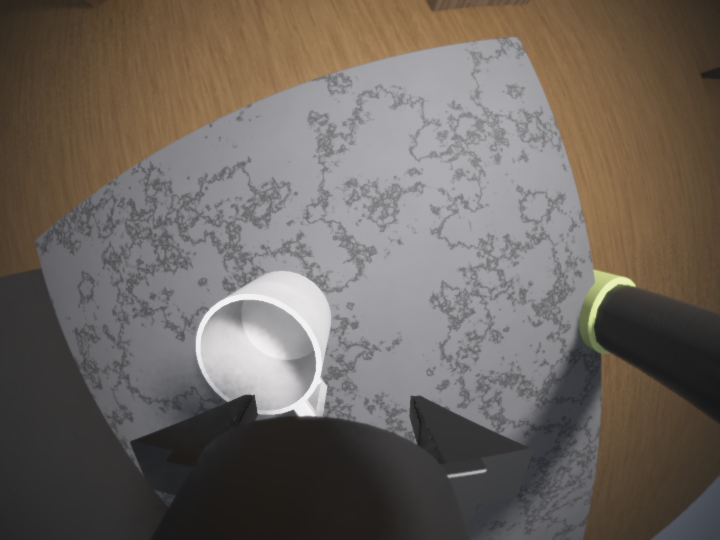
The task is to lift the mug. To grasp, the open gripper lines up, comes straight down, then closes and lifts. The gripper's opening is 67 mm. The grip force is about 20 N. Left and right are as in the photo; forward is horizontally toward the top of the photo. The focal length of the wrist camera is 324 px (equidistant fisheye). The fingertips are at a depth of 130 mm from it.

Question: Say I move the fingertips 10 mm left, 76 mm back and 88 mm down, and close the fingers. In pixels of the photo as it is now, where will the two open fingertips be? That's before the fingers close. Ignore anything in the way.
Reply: (285, 426) and (372, 427)

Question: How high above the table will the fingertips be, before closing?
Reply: 74 mm

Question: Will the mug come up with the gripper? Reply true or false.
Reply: false

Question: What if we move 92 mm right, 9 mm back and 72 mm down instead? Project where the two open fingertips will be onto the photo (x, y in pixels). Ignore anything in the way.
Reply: (428, 357) and (518, 350)

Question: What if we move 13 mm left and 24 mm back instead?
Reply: (237, 442) and (378, 448)

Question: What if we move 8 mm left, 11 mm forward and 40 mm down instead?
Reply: (259, 347) and (383, 348)

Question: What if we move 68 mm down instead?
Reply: (285, 347) and (392, 347)

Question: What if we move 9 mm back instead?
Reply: (259, 420) and (408, 422)

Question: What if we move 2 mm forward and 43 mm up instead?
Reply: (224, 464) and (430, 468)

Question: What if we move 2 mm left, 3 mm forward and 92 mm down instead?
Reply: (288, 330) and (384, 330)

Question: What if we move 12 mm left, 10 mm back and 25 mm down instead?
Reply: (250, 394) and (378, 397)
